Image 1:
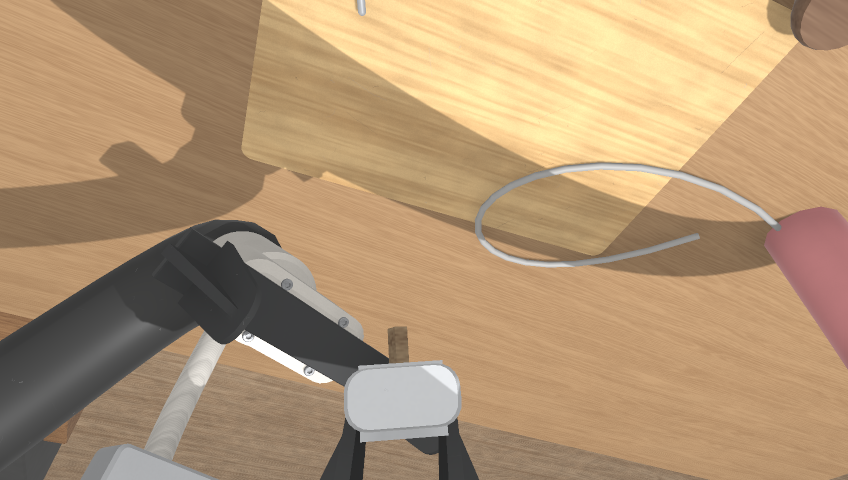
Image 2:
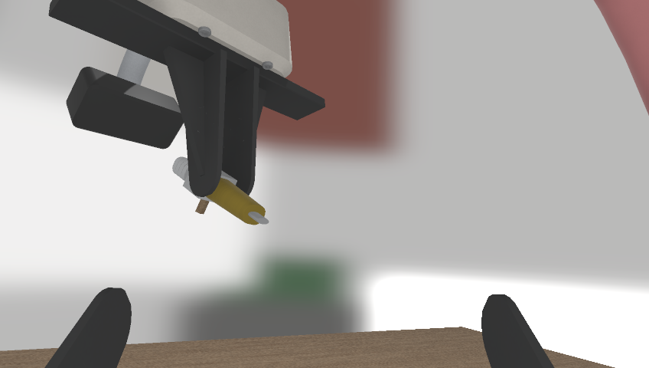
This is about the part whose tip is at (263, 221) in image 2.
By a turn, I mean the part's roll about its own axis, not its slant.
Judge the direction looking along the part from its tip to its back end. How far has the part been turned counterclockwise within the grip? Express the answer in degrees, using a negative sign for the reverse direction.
-5
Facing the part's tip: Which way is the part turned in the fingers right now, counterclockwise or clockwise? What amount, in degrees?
5° clockwise
